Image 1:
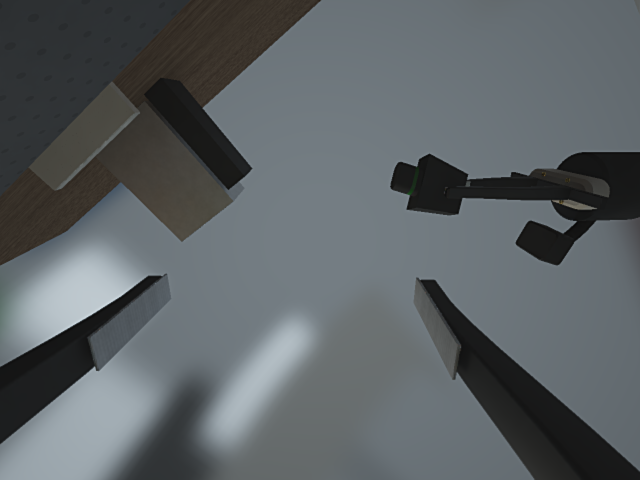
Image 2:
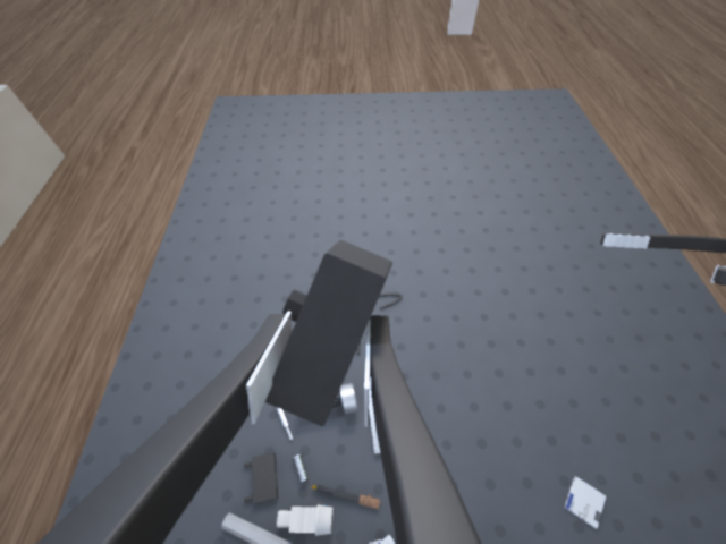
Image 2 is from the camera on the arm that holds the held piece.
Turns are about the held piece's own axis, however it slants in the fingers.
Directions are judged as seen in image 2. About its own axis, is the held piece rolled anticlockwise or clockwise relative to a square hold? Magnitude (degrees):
22.2° clockwise
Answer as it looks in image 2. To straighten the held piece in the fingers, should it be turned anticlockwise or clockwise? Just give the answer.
anticlockwise
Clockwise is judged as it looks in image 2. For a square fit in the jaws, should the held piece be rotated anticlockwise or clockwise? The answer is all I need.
anticlockwise
